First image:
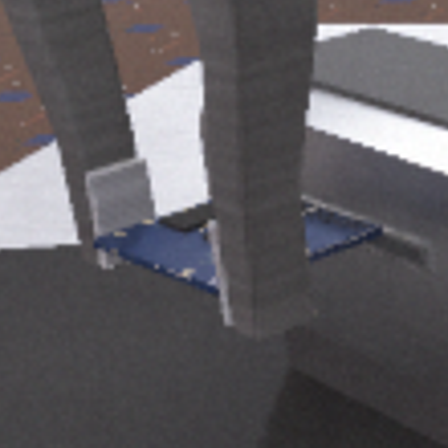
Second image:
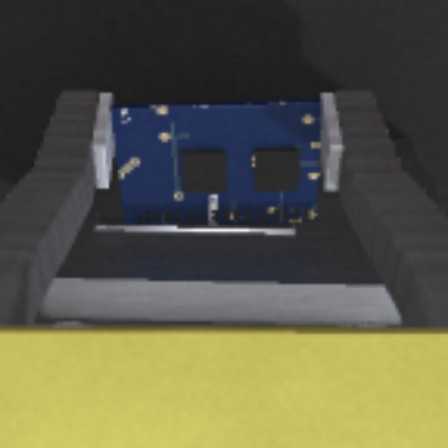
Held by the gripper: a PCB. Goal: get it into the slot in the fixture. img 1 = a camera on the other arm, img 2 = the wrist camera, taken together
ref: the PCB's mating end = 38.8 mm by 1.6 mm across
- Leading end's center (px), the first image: (315, 209)
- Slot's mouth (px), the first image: (353, 231)
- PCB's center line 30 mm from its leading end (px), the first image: (156, 265)
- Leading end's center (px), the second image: (220, 221)
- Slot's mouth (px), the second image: (195, 220)
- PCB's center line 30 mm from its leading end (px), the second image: (215, 107)
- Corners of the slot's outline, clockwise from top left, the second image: (102, 214), (289, 218), (289, 227), (101, 223)
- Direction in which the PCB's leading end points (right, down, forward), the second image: [0.04, 0.76, 0.65]
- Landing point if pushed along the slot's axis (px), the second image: (220, 233)
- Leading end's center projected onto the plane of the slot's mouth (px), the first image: (333, 203)
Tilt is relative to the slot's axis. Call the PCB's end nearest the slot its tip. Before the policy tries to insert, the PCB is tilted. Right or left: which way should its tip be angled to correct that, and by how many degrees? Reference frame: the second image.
Left, 2.2 degrees
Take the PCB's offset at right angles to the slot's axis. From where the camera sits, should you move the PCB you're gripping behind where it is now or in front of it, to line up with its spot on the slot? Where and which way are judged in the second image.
Behind
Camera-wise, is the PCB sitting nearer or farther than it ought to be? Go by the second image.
nearer
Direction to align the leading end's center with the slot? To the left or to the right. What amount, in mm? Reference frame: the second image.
Left, 5.2 mm
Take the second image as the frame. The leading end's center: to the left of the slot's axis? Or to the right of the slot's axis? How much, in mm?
Right, 5.2 mm
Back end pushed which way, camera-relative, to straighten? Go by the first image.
Away from the camera.
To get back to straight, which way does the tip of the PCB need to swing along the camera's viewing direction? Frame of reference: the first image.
Toward the camera
